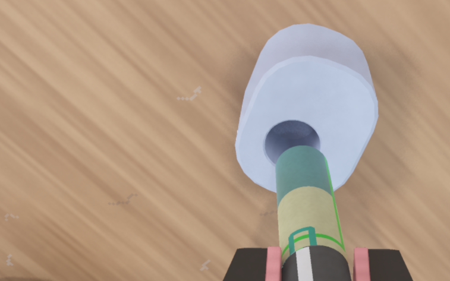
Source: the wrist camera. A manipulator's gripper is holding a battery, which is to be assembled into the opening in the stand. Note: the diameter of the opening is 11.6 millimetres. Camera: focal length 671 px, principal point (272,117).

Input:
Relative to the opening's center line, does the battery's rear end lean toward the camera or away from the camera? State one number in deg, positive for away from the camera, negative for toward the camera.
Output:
0.0
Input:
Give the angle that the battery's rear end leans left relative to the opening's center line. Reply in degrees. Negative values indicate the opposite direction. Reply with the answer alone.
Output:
-3.3
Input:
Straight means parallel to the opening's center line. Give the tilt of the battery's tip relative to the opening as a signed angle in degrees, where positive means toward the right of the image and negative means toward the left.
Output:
-3.3°
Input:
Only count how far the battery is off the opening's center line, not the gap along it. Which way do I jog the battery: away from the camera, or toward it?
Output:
toward
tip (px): (301,168)
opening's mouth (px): (292,146)
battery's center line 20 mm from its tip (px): (309,225)
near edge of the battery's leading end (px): (301,145)
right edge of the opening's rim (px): (320,146)
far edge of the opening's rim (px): (292,170)
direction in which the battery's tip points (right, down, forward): [-0.02, -0.42, 0.90]
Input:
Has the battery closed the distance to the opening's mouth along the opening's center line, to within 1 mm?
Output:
no
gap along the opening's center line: 0.008 m
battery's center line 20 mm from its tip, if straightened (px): (302,226)
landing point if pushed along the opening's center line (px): (301,149)
